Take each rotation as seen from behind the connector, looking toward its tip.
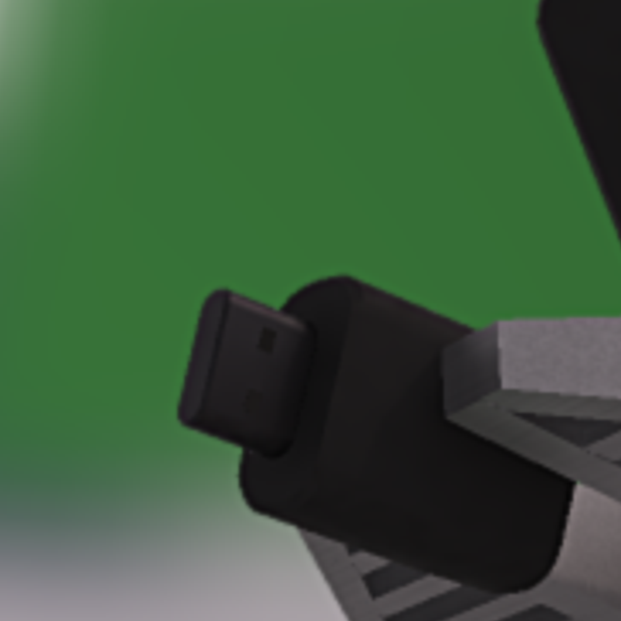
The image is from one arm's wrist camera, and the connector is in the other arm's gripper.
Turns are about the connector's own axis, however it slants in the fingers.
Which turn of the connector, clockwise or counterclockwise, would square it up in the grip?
Clockwise

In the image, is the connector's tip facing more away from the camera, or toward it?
Toward
